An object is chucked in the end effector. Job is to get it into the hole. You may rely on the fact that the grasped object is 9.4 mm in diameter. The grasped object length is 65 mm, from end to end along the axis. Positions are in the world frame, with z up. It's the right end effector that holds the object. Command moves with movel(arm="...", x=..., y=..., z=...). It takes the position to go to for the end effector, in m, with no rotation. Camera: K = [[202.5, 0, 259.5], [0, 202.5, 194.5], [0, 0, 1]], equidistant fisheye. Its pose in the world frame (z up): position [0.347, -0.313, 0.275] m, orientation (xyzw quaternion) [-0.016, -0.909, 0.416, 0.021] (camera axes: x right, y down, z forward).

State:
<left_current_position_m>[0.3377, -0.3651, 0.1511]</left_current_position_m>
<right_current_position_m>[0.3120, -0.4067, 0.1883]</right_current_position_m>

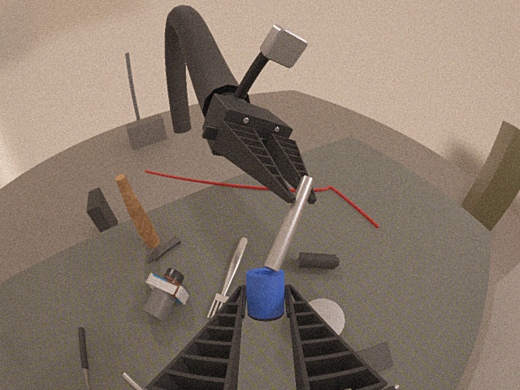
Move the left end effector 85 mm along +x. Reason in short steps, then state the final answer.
Now at [0.3377, -0.3651, 0.1511]
Move by [0.0850, 0.0000, 0.0000]
x: 0.3377 + 0.0850 = 0.4227
y: -0.3651 + 0.0000 = -0.3651
z: 0.1511 + 0.0000 = 0.1511
Answer: movel(arm="left", x=0.4227, y=-0.3651, z=0.1511)
